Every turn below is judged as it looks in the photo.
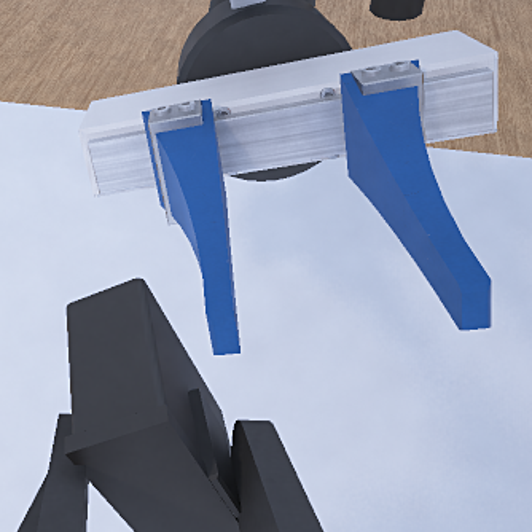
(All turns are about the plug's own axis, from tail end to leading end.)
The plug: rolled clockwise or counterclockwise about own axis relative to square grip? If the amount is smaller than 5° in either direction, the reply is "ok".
counterclockwise
